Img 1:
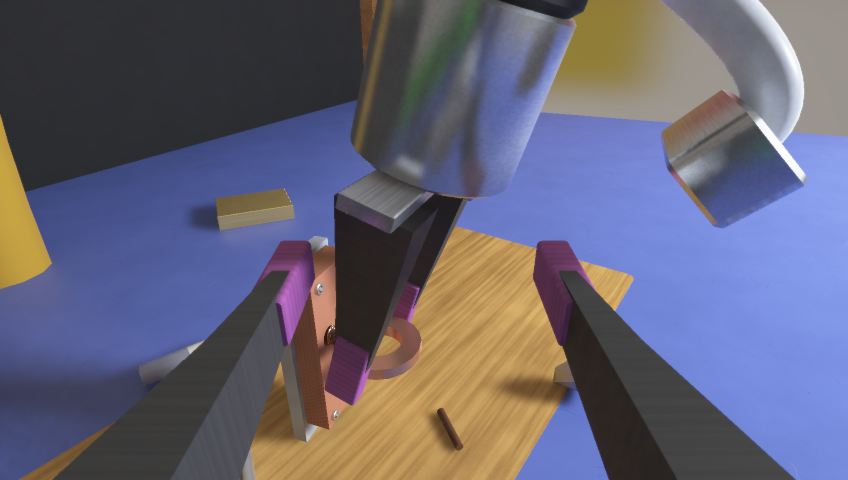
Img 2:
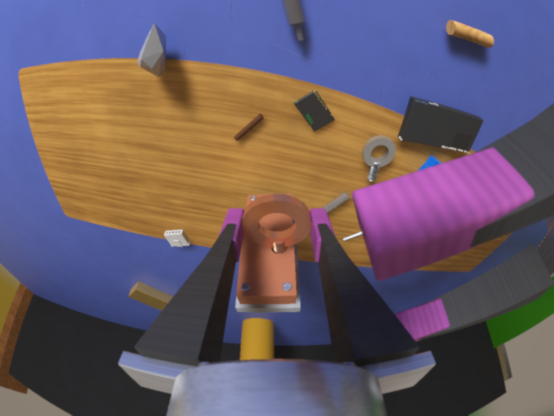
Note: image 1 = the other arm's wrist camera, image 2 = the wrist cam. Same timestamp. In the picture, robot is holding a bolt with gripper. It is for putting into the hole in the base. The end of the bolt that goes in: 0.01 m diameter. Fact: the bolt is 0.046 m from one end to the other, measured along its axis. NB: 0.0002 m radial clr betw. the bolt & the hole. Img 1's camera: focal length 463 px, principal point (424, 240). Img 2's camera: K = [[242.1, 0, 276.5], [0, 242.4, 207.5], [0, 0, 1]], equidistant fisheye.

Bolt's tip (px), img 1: (331, 334)
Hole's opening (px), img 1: (329, 335)
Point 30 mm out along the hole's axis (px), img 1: (384, 348)
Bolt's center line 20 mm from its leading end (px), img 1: (368, 342)
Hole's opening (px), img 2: (279, 247)
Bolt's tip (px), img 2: (280, 248)
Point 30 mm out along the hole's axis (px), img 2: (277, 218)
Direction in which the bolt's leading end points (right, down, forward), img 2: [0.09, 0.72, 0.68]
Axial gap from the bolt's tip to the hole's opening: 1.6 mm
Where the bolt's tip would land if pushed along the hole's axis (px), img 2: (280, 249)
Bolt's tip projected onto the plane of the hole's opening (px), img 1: (328, 333)
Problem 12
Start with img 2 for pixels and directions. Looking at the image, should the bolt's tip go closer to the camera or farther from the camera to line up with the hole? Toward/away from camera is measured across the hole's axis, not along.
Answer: Farther
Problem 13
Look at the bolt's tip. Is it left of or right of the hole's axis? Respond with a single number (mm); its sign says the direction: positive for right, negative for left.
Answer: 0.8
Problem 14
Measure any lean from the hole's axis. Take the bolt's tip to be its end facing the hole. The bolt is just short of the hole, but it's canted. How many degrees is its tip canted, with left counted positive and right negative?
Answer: -3°
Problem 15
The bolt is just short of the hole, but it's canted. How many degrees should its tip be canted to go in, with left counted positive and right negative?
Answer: +3°
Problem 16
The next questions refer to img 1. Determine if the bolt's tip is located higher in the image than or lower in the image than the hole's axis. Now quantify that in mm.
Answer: 0.7 mm higher
